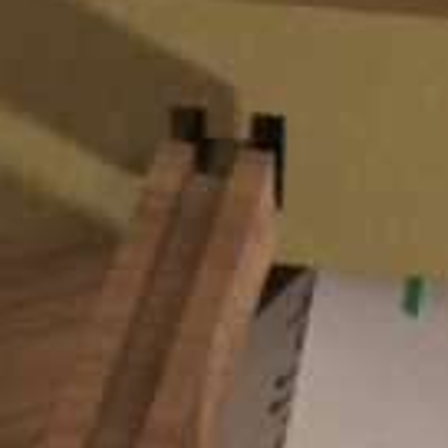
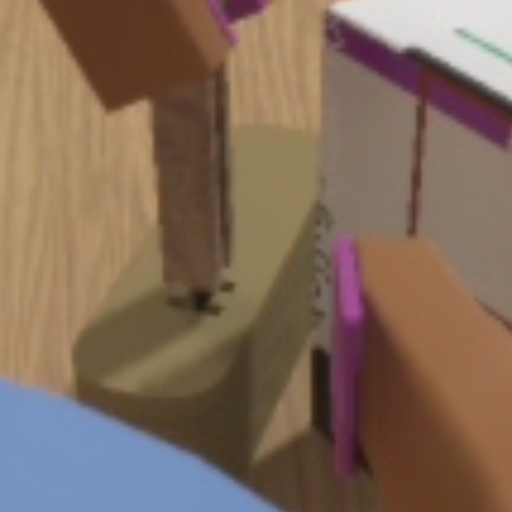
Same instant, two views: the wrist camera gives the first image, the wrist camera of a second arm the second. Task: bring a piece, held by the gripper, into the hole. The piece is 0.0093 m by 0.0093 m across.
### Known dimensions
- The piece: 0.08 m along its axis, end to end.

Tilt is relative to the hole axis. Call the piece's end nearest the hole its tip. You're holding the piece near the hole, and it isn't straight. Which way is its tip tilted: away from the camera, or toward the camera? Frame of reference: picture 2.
away

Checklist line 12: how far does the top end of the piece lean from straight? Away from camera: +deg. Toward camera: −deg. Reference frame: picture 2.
-3°

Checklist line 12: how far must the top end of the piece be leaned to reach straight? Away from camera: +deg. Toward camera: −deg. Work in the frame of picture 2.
3°
